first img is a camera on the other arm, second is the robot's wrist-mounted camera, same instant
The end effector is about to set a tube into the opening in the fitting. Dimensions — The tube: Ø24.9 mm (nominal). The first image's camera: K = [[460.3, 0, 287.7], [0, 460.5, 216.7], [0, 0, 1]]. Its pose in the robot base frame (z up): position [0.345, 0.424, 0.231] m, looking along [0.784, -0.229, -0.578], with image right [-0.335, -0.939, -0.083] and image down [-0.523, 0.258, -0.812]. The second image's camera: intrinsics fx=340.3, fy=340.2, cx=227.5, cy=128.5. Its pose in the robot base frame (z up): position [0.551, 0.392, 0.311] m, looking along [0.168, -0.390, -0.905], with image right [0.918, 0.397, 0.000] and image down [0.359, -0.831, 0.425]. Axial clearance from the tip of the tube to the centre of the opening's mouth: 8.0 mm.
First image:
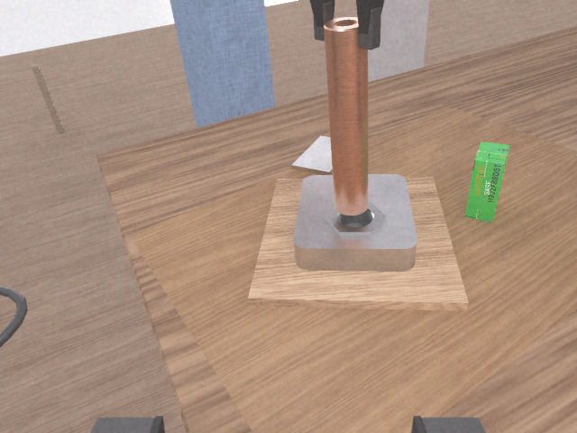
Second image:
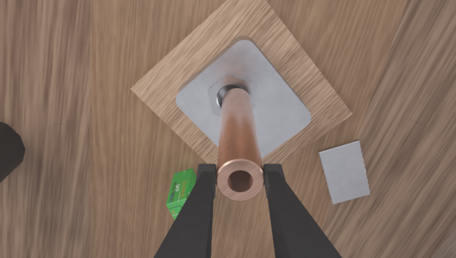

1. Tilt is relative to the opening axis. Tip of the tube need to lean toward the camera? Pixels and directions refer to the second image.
Yes

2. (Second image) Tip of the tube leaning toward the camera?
No

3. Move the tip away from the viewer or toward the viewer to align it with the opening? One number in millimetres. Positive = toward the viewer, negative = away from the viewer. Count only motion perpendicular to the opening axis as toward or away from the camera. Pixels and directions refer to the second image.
+0.3

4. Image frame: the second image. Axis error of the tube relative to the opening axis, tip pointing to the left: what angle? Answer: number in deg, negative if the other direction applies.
0

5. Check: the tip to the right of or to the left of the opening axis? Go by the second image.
Right

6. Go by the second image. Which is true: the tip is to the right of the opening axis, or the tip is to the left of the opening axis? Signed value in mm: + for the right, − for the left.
+4.0
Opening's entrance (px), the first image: [355, 216]
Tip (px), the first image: [351, 205]
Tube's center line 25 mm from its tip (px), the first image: [350, 176]
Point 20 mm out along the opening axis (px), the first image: [355, 193]
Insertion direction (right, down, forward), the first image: [0.08, 0.81, 0.58]
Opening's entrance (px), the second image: [231, 98]
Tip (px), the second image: [236, 102]
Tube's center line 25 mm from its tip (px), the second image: [237, 112]
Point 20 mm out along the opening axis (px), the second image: [232, 107]
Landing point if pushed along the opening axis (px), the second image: [236, 99]
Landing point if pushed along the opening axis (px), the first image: [351, 214]

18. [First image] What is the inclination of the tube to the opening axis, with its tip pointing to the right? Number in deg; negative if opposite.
+1

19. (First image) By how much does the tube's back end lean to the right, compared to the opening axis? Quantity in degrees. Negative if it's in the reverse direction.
-1
